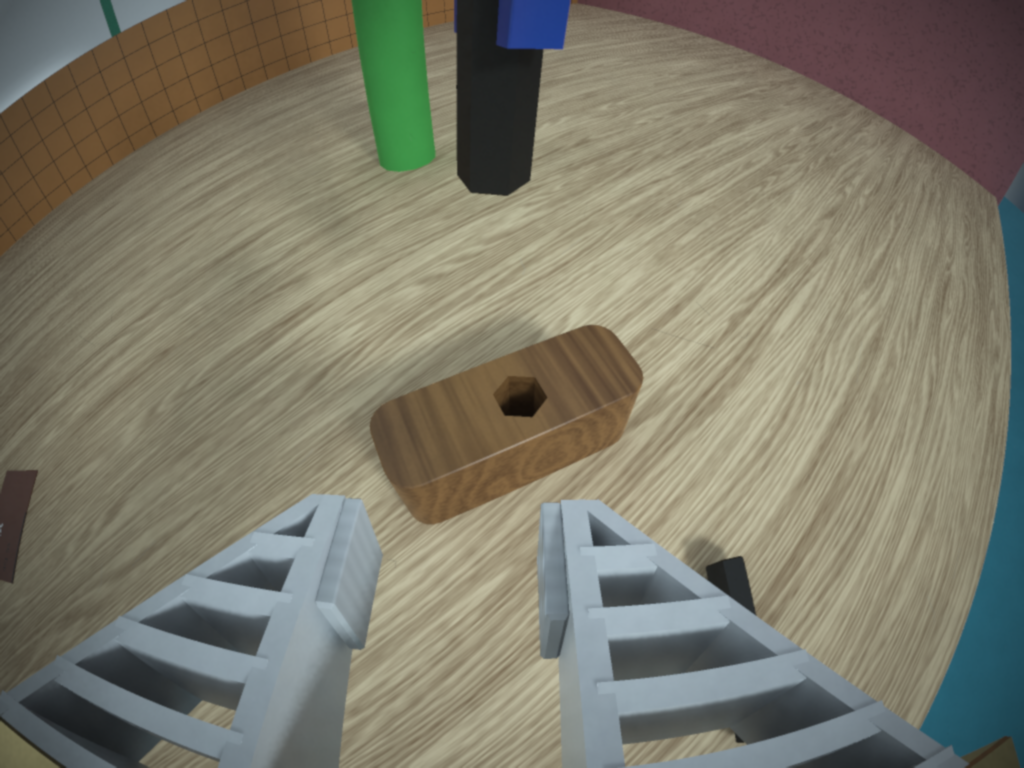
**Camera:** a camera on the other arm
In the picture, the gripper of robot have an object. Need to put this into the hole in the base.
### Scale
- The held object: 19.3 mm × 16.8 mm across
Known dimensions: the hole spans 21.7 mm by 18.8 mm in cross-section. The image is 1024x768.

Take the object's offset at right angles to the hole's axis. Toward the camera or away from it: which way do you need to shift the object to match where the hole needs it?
Toward
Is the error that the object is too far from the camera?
Yes
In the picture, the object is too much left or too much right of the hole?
Too much left
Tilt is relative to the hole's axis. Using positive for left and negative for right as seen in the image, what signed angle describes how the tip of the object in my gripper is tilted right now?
4°
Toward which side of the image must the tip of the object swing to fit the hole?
Right
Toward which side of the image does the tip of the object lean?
Left
